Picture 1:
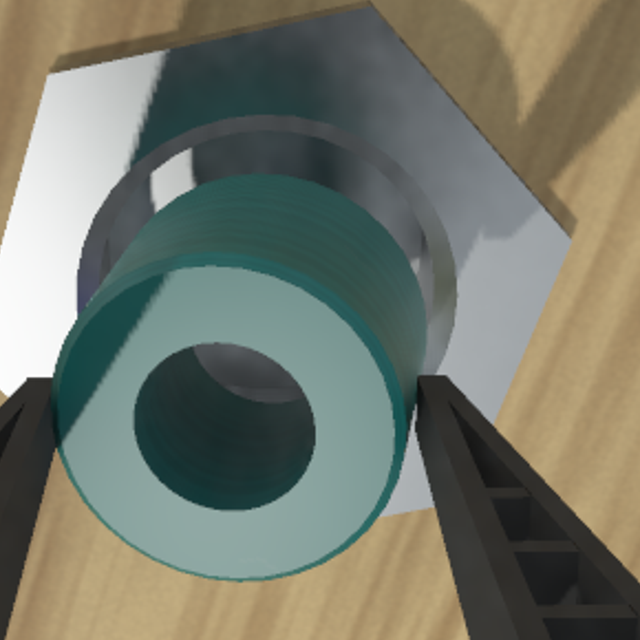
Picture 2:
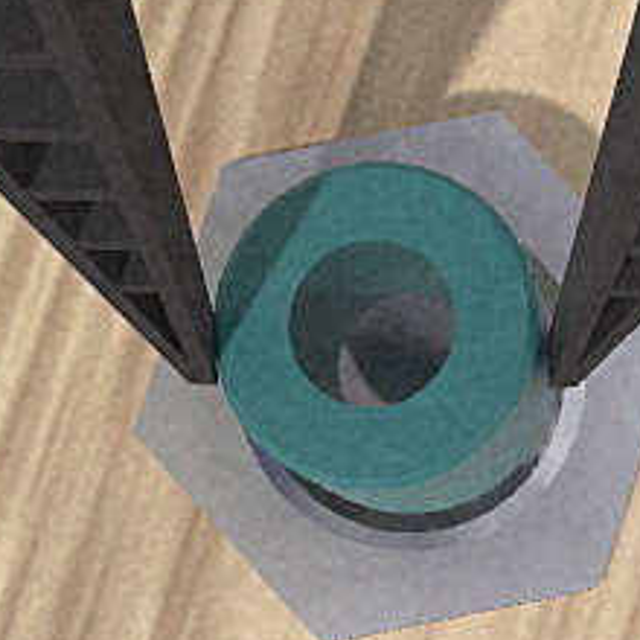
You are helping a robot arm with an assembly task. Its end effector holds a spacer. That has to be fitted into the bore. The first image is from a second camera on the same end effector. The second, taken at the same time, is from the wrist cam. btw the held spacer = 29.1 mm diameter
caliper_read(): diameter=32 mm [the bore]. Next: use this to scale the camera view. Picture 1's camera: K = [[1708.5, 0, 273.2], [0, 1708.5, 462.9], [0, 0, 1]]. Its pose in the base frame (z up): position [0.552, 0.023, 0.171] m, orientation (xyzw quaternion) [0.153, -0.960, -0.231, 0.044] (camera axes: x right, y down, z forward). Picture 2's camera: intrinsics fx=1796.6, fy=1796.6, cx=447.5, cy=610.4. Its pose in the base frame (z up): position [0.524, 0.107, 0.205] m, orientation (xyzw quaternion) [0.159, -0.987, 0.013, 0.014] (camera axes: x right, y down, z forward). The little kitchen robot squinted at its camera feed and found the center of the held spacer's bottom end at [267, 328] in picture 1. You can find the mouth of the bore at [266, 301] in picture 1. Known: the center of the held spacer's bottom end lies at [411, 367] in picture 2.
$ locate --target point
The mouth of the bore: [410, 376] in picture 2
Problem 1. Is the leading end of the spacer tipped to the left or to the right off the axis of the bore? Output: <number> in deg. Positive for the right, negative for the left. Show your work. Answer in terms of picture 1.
Leading end at [267, 328]
20 mm back along its center line: [228, 418]
If it were straight, that would be at [270, 424]
The difference has a component of 42.3 px to the left
At about 12.39 px/mm, that's 42.3 / 12.39 = 3.4 mm
Its rear end leans asin(3.4 / 20) = 10° that way, so its leading end points to the right
Final answer: +10
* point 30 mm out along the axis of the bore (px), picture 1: [271, 444]
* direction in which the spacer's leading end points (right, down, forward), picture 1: [0.16, -0.43, 0.89]
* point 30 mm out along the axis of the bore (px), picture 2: [414, 323]
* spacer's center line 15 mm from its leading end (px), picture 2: [385, 338]
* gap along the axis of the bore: 6.2 mm
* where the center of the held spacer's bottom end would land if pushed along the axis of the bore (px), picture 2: [411, 377]
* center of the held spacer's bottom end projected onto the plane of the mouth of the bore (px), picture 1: [267, 302]
